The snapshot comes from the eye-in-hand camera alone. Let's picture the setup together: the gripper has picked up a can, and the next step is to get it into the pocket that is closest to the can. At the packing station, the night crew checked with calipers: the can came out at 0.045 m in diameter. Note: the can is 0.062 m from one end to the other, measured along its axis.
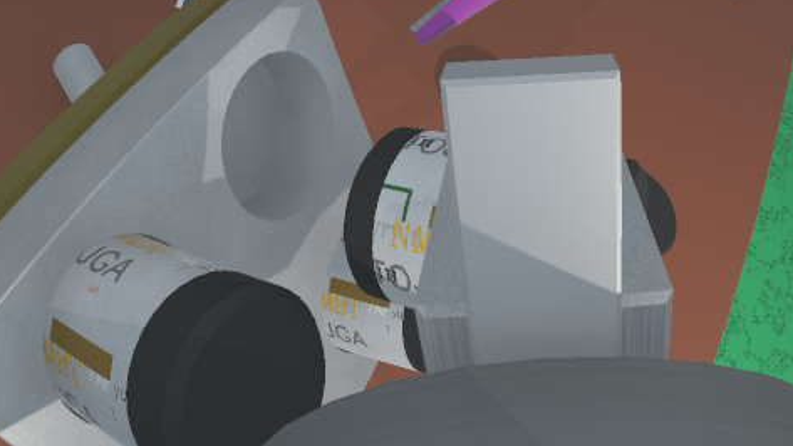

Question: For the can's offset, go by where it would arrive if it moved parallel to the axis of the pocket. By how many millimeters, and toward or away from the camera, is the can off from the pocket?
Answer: 8.8 mm away from the camera.
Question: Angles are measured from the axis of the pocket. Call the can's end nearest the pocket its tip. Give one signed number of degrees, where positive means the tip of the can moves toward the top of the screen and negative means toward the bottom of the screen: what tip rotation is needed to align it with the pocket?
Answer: -2.2
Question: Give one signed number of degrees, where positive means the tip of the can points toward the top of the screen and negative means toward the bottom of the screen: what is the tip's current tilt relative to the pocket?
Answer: 2.2
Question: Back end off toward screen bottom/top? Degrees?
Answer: Toward screen bottom, 2.2°
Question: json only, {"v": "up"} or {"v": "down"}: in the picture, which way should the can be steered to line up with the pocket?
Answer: {"v": "up"}
